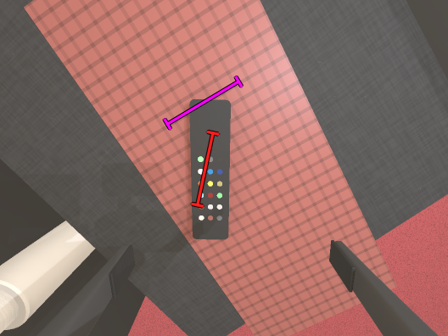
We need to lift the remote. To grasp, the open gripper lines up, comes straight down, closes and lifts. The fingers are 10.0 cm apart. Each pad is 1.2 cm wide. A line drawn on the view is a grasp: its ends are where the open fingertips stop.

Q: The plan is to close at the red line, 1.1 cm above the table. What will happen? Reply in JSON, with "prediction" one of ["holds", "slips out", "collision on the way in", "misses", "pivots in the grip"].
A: {"prediction": "collision on the way in"}
